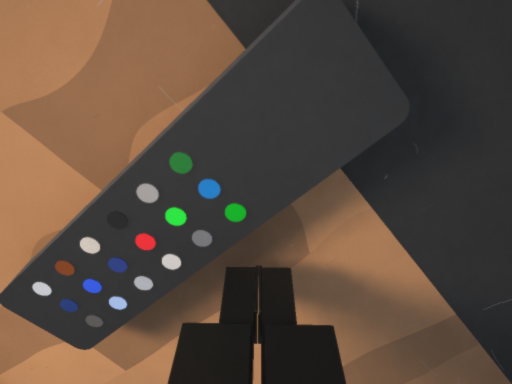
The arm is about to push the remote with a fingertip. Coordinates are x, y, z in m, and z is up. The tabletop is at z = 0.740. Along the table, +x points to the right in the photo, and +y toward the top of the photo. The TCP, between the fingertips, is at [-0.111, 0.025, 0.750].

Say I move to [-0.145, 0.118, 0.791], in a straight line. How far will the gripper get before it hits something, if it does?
About 0.010 m
